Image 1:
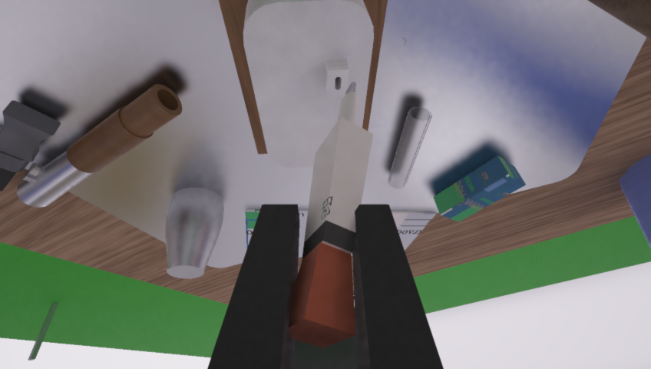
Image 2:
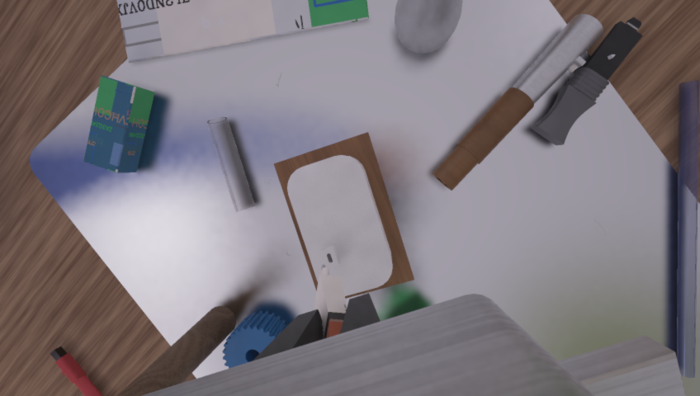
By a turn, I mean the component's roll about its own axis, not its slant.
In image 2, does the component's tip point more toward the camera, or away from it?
away
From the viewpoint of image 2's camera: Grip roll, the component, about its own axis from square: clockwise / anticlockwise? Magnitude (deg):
28° clockwise
